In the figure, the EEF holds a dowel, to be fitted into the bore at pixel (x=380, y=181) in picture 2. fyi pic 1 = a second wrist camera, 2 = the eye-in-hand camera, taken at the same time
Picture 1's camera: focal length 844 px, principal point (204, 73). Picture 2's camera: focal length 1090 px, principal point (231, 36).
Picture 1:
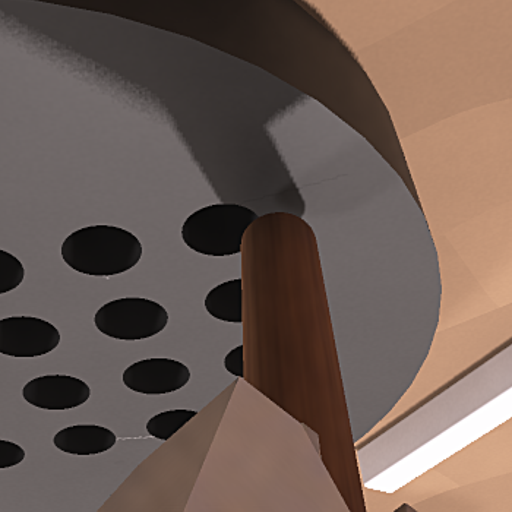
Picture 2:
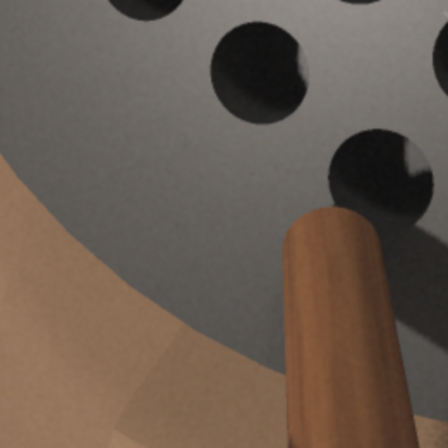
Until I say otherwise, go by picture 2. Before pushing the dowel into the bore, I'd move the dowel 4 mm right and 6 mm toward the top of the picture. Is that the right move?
Not yet. Tilt the dowel's back end 17 deg left and 12 deg toward the top of the picture, pivoting on its leading end. Then make that move, and slide it straight in.
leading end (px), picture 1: (278, 245)
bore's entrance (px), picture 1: (222, 230)
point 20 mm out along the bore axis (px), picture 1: (236, 373)
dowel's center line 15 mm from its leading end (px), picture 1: (286, 320)
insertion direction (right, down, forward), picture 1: [-0.06, -0.64, 0.76]
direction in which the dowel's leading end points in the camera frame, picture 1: [0.03, -0.33, 0.94]
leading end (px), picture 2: (331, 250)
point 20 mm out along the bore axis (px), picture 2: (327, 241)
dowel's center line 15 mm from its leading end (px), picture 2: (341, 345)
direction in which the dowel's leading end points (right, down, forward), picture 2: [0.03, -0.33, 0.94]
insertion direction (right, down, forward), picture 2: [0.33, -0.11, 0.94]
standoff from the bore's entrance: 5 mm
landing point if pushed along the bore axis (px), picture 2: (342, 236)
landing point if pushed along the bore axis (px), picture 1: (274, 217)

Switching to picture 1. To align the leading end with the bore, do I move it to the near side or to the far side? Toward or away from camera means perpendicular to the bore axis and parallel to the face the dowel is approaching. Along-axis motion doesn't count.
far side

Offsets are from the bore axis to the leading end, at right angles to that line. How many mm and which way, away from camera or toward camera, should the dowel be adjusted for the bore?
1 mm away from the camera.

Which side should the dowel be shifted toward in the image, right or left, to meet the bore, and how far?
Left, 7 mm

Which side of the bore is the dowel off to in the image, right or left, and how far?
Right, 7 mm
